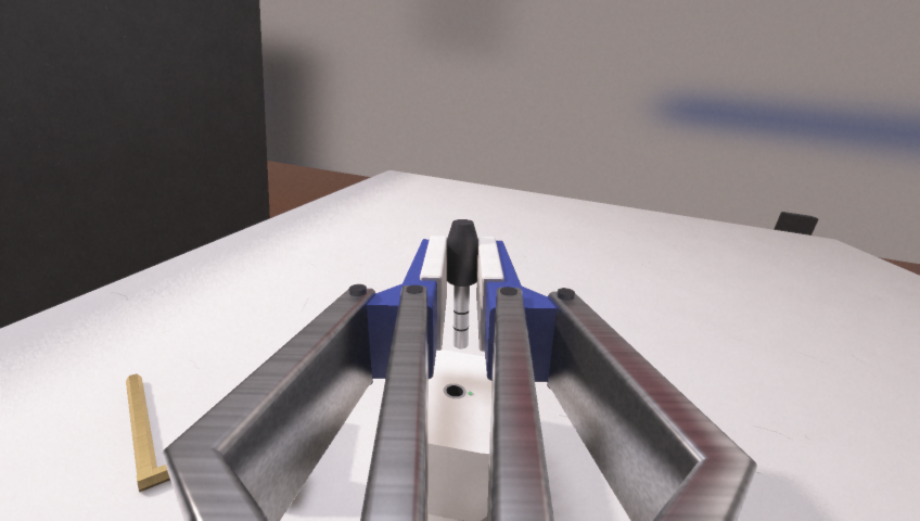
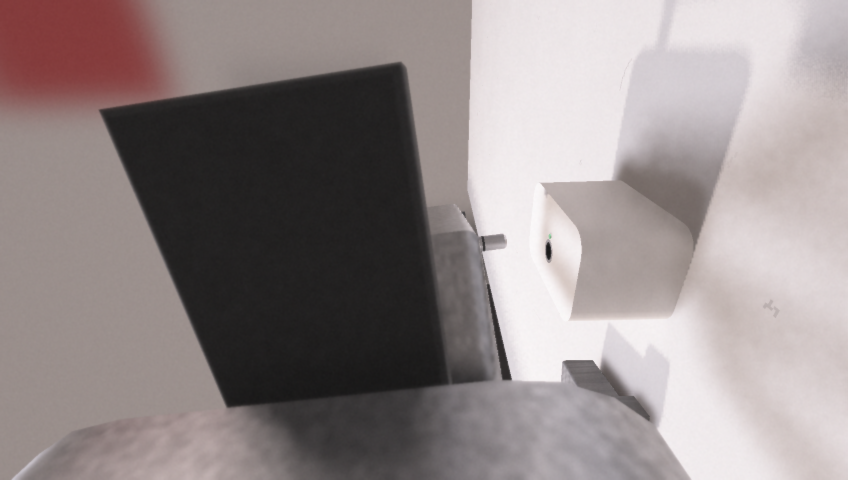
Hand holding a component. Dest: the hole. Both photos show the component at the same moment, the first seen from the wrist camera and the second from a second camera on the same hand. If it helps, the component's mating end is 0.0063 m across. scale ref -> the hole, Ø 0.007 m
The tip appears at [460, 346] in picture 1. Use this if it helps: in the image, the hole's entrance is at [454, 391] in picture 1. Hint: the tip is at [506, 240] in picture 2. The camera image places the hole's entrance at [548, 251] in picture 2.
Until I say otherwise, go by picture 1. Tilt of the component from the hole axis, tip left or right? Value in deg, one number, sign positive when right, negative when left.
6
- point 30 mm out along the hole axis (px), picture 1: [464, 326]
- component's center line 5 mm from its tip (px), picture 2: [493, 242]
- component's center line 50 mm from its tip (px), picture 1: [462, 230]
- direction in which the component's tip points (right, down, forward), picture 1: [-0.02, 0.93, 0.36]
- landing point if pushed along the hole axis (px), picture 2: [541, 239]

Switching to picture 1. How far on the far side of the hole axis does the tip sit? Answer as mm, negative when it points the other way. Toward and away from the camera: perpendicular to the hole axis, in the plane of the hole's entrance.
10.6
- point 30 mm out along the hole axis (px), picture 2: [470, 253]
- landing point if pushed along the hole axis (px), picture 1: [456, 374]

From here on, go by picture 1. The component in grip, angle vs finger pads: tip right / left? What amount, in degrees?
0°
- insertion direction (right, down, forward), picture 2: [1.00, -0.03, -0.02]

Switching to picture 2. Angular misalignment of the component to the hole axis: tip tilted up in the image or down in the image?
up

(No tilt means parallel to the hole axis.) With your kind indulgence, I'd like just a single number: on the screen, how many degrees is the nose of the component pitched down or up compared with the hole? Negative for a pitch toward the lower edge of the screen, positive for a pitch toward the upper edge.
+6°
